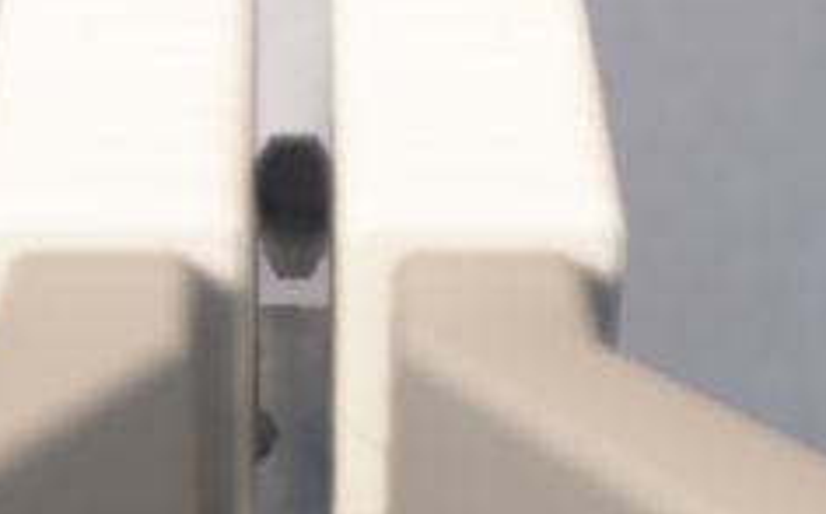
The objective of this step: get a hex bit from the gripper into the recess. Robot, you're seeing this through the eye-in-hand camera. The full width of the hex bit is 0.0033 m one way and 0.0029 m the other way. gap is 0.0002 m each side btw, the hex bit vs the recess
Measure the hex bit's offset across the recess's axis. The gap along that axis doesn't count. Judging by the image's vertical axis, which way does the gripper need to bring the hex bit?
Down
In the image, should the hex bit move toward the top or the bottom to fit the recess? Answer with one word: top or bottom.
bottom
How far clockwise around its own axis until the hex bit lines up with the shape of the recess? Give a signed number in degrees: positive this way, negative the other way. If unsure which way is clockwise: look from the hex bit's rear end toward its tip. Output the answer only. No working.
2
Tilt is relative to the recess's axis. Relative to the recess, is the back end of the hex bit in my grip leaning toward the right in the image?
No
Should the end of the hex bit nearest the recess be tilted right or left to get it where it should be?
left
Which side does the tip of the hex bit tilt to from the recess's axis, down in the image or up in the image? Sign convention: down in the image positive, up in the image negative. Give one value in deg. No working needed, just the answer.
-1
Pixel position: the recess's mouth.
(244, 433)
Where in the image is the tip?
(293, 252)
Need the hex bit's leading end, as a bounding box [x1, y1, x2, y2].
[264, 225, 323, 280]
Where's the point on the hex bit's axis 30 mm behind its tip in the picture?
(293, 198)
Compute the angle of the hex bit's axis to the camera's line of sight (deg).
4 deg
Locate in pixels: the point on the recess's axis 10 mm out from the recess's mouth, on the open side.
(254, 428)
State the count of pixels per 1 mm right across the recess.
19.3
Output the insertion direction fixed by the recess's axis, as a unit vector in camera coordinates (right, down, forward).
[-0.07, 0.19, 0.98]
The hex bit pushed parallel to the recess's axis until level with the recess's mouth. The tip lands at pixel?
(292, 255)
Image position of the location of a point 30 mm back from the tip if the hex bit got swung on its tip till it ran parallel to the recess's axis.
(345, 179)
